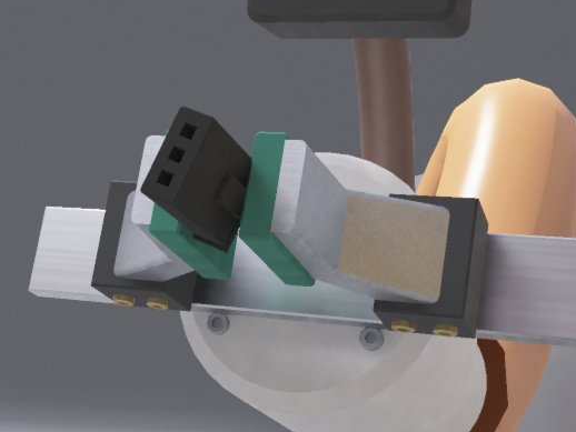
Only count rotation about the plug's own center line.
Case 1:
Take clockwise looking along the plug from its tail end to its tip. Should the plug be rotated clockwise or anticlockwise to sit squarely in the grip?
Clockwise

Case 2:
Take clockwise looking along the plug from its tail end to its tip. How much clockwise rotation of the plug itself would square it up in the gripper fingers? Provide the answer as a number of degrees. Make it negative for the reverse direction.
18

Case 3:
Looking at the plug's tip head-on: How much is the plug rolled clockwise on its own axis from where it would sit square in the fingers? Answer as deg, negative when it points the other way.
18

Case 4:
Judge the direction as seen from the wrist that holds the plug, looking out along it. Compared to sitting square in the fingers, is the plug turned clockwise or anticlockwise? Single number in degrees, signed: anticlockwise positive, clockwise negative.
18
